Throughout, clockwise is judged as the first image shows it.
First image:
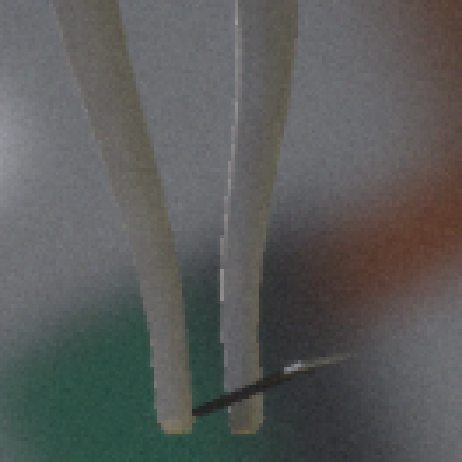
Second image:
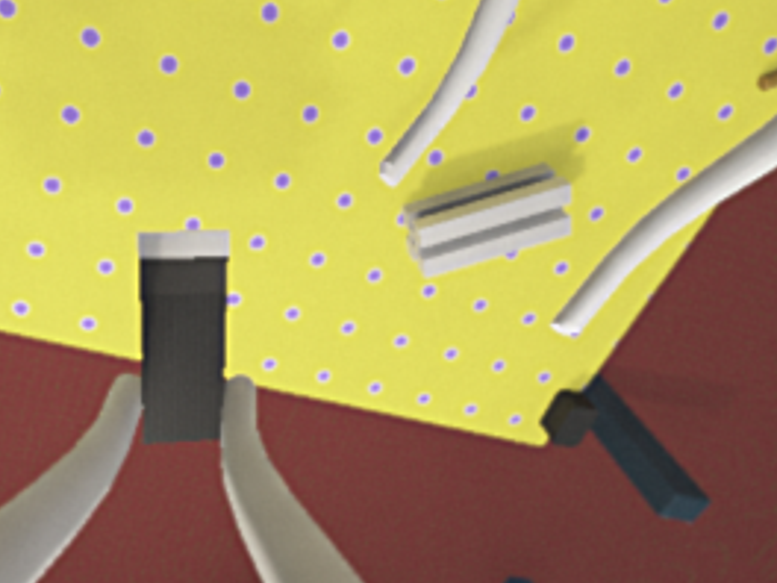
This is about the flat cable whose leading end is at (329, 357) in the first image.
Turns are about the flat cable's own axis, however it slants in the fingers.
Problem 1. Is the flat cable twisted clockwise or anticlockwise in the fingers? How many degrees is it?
anticlockwise, 10 degrees
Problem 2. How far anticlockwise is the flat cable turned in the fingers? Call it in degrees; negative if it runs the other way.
+10
